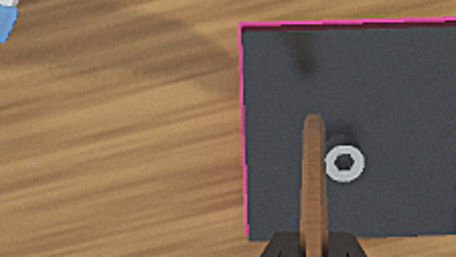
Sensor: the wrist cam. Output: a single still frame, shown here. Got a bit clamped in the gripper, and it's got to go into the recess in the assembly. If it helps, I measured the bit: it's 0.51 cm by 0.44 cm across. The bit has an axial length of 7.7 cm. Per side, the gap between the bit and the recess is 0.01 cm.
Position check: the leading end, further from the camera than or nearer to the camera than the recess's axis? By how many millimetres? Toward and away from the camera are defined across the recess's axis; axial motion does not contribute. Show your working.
Leading end at [314, 121], recess at [344, 163]
Gap along the axis ≈ 11.6 mm
Pushed straight in, it lands at [311, 103]
Its miss has a component of 64.7 px nearer to the camera
Scale that way ≈ 3.55 px/mm
Offset = 64.7 / 3.55 = 18.2 mm
=> 18.2 mm nearer
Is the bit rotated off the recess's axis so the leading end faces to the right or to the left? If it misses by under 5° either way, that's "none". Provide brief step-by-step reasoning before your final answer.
Leading end at [314, 121]
50 mm back along its center line: [313, 228]
If it were straight, that would be at [329, 231]
The difference has a component of 14.8 px to the left
At about 5.46 px/mm, that's 14.8 / 5.46 = 2.7 mm
Its rear end leans asin(2.7 / 50) = 3° that way, so its leading end points to the right
=> none
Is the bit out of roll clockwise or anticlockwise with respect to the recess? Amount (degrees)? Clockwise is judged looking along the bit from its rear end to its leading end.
1° clockwise
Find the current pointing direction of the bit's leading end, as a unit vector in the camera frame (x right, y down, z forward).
[0.02, -0.25, 0.97]
